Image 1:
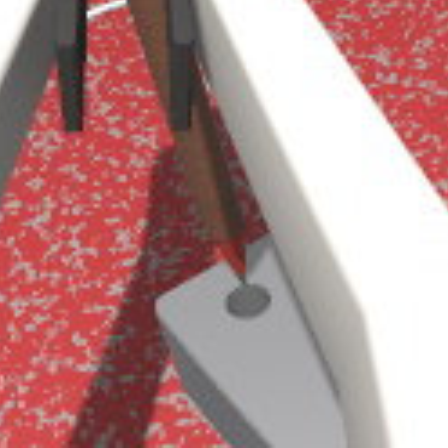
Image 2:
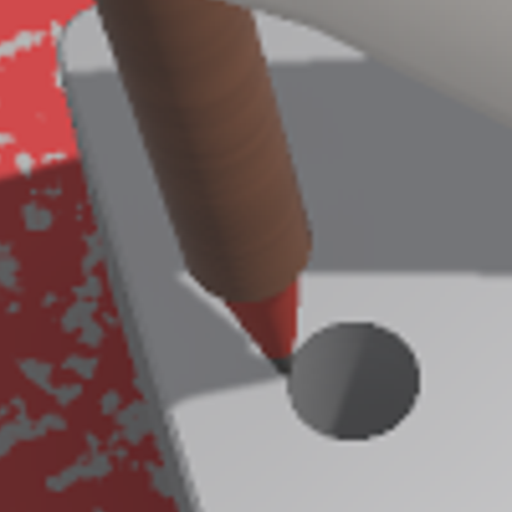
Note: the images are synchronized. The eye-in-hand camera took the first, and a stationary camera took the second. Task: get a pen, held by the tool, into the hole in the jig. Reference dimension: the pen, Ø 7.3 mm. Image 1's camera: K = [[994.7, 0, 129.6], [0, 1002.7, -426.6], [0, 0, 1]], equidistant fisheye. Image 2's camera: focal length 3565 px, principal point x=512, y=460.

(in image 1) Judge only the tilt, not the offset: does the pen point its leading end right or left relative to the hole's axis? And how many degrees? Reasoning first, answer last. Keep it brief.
Leading end at x=244, y=283
50 mm back along its center line: x=180, y=88
If it were straight, that would be at x=200, y=94
The difference has a component of 17.8 px left
At about 6.68 px/mm, that's 17.8 / 6.68 = 2.7 mm
Its upper end leans asin(2.7 / 50) = 3° that way, so its leading end points right
Final answer: 3 degrees right
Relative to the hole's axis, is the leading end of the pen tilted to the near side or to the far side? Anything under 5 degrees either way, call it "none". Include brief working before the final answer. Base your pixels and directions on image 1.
If it were straight, the pen would be seen about 37° from end-on
It's seen about 40° from end-on
Its upper end leans 40 - 37 = 3° to the far side, so its leading end points to the near side
Final answer: none
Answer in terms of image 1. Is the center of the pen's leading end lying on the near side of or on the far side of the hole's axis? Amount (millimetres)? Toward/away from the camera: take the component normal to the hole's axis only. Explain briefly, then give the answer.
Image 1: leading end at x=244, y=283, hole at x=248, y=301
Image 2: leading end at x=286, y=371, hole at x=353, y=380
Let g be the gap along the axis, d the offset away from image 1's camera, and s the offset to the right in image 1
s ≈ 0.1 mm
In image 1 it looks 3.4 mm out along the axis: 0.58 g + 0.81 d = 3.4
In image 2 it looks -4.0 mm across the axis (right is positive): -0.97 d + 0.23 s = -4.0
Solving: g = 0.1 mm, d = 4.1 mm
Final answer: 4.1 mm to the far side
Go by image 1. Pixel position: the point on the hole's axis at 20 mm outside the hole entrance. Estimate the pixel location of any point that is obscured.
x=232, y=236
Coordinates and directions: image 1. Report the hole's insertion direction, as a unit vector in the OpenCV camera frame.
[0.20, 0.96, 0.21]
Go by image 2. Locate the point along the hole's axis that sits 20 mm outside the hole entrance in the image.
x=335, y=216
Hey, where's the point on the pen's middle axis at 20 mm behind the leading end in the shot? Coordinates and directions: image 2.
x=240, y=222
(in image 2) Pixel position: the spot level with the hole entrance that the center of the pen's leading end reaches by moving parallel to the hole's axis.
x=286, y=372
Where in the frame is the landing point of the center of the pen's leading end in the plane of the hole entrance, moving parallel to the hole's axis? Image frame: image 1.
x=244, y=284
